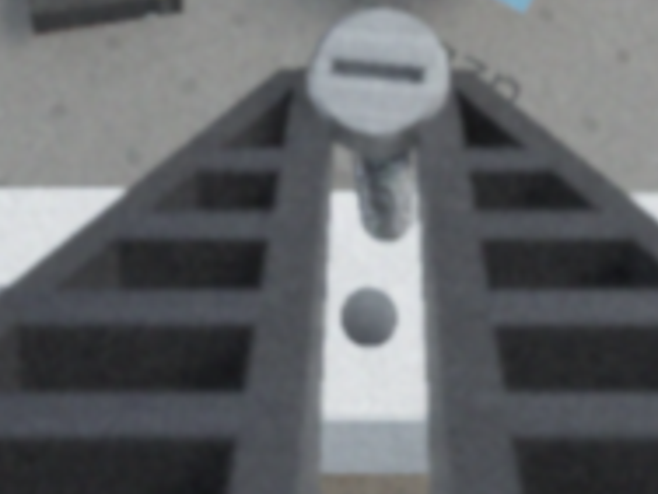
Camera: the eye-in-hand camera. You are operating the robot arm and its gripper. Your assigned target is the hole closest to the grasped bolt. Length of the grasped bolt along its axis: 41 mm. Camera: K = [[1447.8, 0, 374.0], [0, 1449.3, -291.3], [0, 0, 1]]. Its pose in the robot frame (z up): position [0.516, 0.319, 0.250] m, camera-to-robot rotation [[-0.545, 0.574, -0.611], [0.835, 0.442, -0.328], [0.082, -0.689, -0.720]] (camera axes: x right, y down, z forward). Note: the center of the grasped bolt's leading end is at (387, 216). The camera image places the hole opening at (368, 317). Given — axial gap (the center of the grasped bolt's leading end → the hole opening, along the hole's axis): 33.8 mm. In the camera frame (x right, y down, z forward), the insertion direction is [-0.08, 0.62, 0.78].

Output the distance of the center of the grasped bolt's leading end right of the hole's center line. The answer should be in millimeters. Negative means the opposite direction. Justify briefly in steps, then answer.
Tip at (387, 216), hole at (368, 317)
Gap along the axis ≈ 33.8 mm
Pushed straight in, it lands at (362, 313)
Its miss has a component of 7.6 px left
Scale that way ≈ 8.19 px/mm
Offset = 7.6 / 8.19 = 0.9 mm
So: -0.9
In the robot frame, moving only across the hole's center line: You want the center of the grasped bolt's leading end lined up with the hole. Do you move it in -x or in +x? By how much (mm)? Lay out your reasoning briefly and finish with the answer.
Move right ≈ 0.9 mm, along [-0.32, 0.95, -0.02]
Move away from the camera ≈ -0.2 mm, along [-0.95, -0.31, 0.08]
x: 0.9 × -0.32 + -0.2 × -0.95 = -0.1 mm
So: -x, 0.1 mm
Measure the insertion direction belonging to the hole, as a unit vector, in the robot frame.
[-0.07, -0.05, -1.00]
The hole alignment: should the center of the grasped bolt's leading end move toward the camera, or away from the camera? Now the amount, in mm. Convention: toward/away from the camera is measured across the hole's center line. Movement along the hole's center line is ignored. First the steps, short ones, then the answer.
Tip at (387, 216), hole at (368, 317)
Gap along the axis ≈ 33.8 mm
Pushed straight in, it lands at (362, 313)
Its miss has a component of 2.0 px away from the camera
Scale that way ≈ 8.42 px/mm
Offset = 2.0 / 8.42 = 0.2 mm
So: toward, 0.2 mm
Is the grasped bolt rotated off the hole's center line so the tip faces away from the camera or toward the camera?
away
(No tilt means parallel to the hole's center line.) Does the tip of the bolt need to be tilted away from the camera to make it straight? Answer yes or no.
no
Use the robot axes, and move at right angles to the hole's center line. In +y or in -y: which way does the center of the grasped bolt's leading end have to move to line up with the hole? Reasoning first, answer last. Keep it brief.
Move right ≈ 0.9 mm, along [-0.32, 0.95, -0.02]
Move away from the camera ≈ -0.2 mm, along [-0.95, -0.31, 0.08]
y: 0.9 × 0.95 + -0.2 × -0.31 = 0.9 mm
So: +y
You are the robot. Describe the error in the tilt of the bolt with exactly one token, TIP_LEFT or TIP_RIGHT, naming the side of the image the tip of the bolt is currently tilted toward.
TIP_RIGHT
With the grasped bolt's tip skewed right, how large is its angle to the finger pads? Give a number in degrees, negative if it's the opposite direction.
1
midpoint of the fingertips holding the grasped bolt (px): (374, 111)
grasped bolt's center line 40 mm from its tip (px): (378, 76)
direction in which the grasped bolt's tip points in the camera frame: [0.03, 0.57, 0.82]
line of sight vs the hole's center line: 17°
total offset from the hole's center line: 1.0 mm
